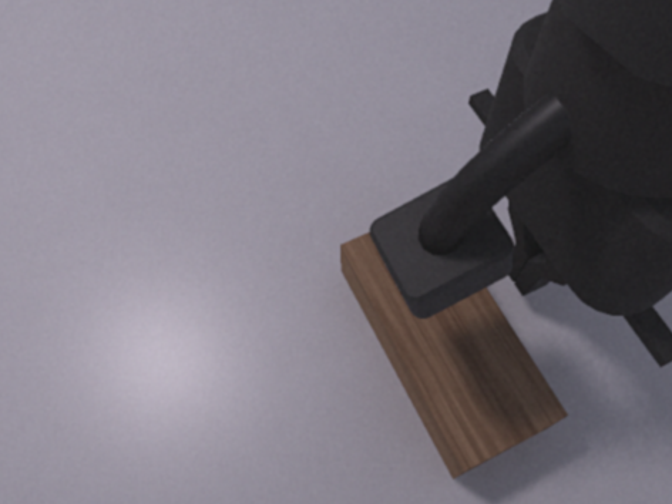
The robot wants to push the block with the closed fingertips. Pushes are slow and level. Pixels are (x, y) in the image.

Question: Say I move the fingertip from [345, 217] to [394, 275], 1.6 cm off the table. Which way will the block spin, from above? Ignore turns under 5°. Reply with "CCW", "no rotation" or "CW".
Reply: no rotation
